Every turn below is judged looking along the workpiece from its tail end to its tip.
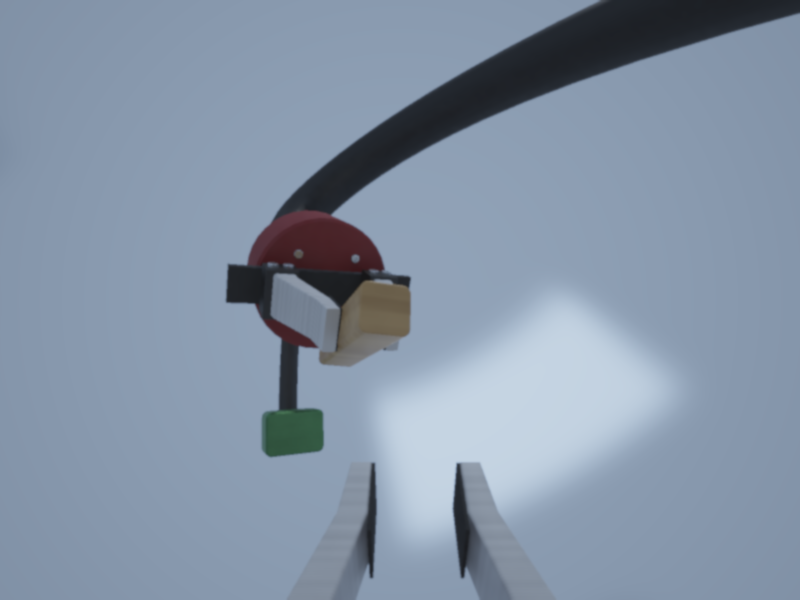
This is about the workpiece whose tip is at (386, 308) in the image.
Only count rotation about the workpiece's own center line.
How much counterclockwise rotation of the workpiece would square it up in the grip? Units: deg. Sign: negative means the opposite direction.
-7
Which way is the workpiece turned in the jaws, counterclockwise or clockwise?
Counterclockwise
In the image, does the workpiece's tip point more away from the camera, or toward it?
Toward
